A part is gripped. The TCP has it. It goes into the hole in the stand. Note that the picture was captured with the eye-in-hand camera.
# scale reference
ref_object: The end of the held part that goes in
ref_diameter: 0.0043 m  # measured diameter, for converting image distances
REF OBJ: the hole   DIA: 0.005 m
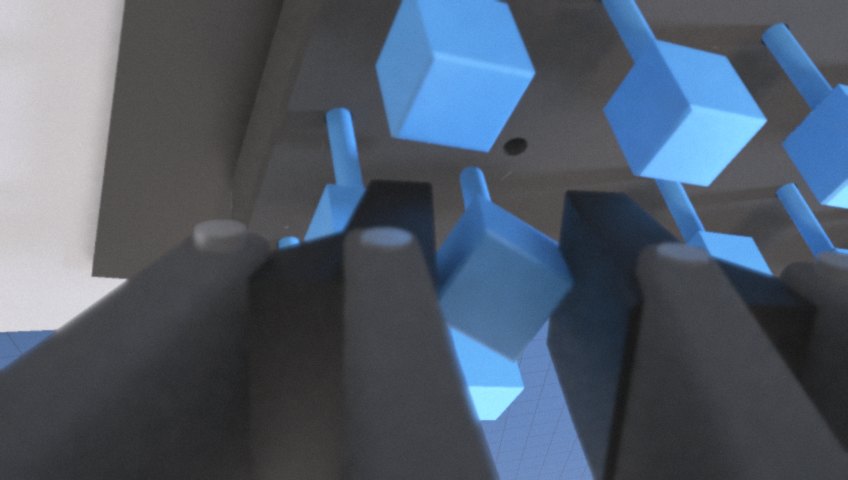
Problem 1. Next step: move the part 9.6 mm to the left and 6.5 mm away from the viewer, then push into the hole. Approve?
No. That move goes the wrong way. Tilt the part's rear end 33 degrees away from the viewer, pivoting on its tip. Shift the part 9.6 mm to the right and 6.5 mm away from the viewer. Then slide it straight in.

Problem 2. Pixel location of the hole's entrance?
(515, 146)

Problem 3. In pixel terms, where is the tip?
(471, 177)

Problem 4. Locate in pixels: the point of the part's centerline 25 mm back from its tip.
(482, 222)

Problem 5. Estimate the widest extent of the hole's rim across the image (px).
26

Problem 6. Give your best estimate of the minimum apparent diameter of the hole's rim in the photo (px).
17

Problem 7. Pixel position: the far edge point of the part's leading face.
(475, 188)

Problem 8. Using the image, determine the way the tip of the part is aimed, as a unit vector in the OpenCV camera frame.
[-0.01, -0.35, 0.94]

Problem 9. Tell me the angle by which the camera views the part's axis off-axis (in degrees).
16

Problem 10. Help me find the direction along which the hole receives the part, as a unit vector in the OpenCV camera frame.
[-0.18, -0.78, 0.61]

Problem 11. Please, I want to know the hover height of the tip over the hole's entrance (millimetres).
9.5

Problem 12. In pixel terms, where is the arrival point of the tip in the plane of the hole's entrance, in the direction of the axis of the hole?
(460, 141)
